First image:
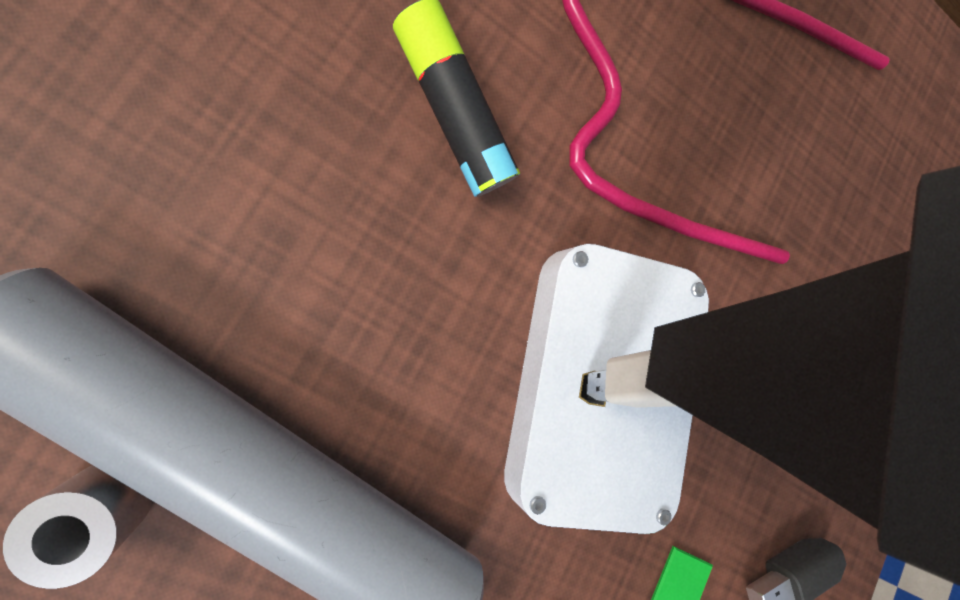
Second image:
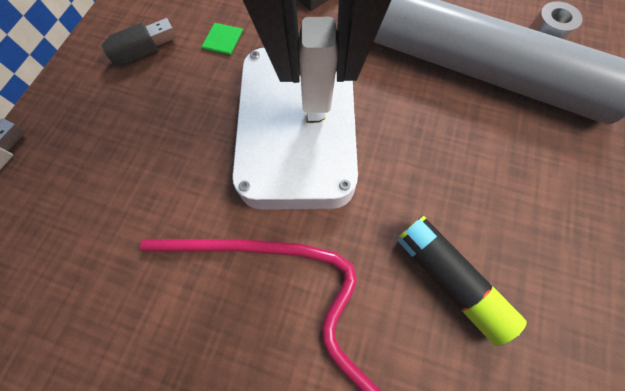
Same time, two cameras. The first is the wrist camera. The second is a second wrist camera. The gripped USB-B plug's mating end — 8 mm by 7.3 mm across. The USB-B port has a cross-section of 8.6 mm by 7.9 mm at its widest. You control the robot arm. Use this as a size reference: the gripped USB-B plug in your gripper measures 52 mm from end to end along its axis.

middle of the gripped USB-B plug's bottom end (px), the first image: (599, 385)
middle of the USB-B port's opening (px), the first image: (594, 388)
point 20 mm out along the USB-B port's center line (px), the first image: (637, 399)
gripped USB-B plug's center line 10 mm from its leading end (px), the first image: (619, 383)
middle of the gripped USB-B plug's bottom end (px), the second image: (316, 112)
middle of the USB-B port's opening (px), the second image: (316, 113)
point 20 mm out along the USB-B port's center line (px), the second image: (315, 82)
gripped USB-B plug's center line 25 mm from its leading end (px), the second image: (317, 83)
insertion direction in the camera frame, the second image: [0.02, 0.35, 0.94]
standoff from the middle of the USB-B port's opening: 2.3 mm
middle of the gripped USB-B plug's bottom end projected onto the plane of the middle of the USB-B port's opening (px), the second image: (316, 115)
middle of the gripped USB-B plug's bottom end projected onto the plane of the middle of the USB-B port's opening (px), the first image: (594, 384)
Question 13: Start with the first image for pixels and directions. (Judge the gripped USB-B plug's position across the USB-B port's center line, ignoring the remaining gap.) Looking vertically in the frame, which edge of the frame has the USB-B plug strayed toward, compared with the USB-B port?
The top edge
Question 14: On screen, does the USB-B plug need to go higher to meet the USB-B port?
No
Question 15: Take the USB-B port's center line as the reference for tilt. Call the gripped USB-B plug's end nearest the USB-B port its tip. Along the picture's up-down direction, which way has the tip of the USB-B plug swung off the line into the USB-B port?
Downward
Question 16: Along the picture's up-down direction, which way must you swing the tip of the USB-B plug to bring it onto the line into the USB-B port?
Upward
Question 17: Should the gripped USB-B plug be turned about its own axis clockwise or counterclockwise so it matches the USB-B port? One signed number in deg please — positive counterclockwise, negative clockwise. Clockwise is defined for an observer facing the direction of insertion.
0
